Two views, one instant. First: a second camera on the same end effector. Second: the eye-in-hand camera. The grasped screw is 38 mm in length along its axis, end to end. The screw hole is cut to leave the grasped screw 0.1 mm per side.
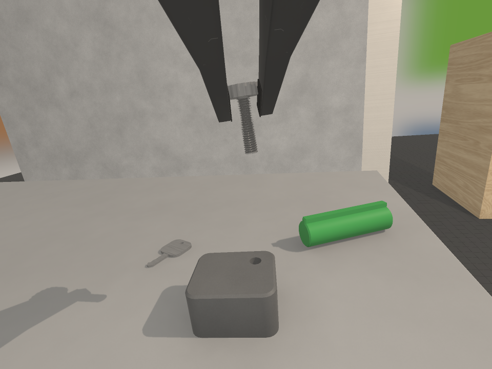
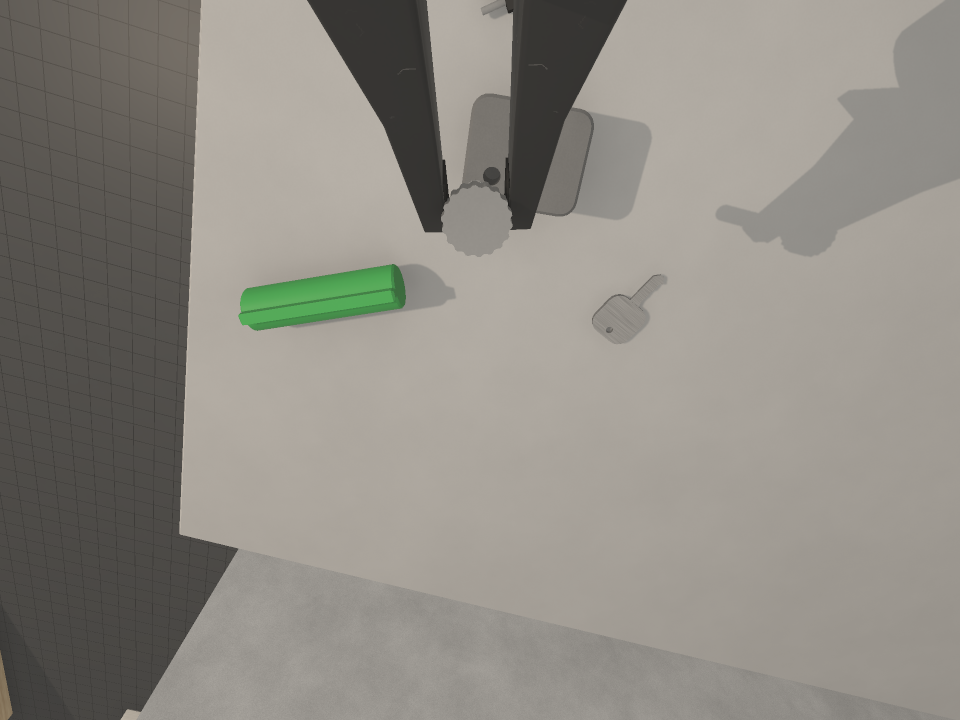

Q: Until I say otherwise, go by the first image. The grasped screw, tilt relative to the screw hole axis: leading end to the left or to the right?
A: right
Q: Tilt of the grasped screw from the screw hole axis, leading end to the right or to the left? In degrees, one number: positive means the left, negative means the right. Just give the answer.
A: -3
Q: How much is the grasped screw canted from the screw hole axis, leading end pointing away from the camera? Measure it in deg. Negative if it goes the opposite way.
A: -3
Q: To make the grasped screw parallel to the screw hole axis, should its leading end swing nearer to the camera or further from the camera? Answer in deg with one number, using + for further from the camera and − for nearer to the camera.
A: 3
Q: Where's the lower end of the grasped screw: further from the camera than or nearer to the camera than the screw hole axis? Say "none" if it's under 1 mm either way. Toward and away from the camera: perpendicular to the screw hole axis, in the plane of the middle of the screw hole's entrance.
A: nearer
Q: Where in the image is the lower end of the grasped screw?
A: (251, 152)
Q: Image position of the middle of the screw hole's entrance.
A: (255, 260)
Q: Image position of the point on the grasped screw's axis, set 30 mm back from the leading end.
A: (243, 99)
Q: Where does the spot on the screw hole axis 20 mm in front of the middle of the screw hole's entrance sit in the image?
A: (252, 234)
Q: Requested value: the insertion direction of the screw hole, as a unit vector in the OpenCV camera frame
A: [0.09, 0.95, 0.31]
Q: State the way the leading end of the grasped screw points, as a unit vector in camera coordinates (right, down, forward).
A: [0.15, 0.96, 0.25]
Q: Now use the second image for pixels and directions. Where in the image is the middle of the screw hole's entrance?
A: (491, 176)
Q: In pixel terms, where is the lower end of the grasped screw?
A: (475, 191)
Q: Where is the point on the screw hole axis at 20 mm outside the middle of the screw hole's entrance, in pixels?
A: (490, 181)
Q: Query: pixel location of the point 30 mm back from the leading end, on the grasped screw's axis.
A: (476, 214)
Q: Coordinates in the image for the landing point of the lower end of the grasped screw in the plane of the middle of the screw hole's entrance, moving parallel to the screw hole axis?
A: (484, 167)
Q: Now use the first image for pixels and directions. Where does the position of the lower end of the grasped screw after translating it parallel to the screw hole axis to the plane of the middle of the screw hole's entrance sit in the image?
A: (261, 263)
